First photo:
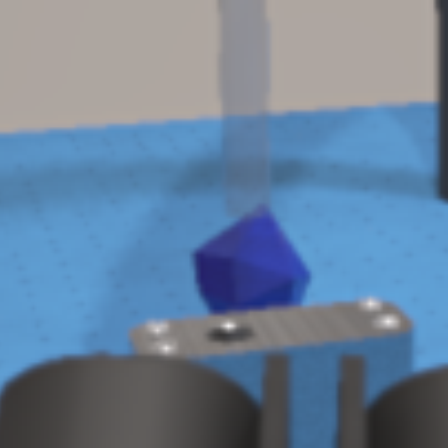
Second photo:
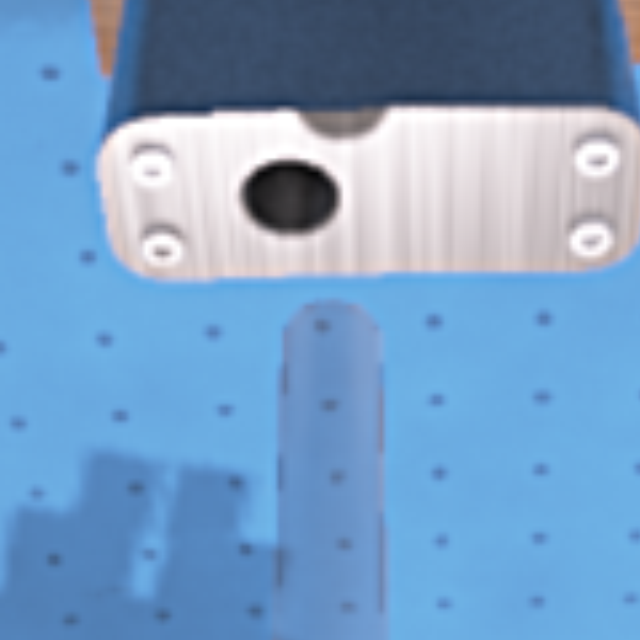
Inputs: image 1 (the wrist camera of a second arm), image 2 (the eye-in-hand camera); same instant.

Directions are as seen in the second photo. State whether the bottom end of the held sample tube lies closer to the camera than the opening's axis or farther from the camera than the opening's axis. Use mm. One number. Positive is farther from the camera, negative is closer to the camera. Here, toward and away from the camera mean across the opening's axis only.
-2.2

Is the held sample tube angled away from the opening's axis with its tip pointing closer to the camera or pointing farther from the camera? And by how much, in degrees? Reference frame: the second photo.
0°
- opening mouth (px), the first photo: (229, 333)
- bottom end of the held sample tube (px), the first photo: (247, 212)
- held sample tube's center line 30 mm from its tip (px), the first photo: (243, 58)
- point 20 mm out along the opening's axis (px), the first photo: (227, 233)
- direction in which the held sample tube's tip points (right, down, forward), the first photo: [0.01, 0.98, 0.20]
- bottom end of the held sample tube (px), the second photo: (331, 332)
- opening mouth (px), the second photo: (289, 198)
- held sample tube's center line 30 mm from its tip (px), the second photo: (330, 577)
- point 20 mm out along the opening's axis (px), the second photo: (285, 327)
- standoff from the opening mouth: 23.1 mm
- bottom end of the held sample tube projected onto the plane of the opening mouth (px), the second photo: (332, 181)
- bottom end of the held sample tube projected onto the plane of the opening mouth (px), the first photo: (249, 327)

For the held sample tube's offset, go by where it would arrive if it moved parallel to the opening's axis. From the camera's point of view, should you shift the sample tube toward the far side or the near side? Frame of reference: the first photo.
The near side

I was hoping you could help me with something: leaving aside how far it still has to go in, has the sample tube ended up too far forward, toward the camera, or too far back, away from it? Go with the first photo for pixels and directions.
back
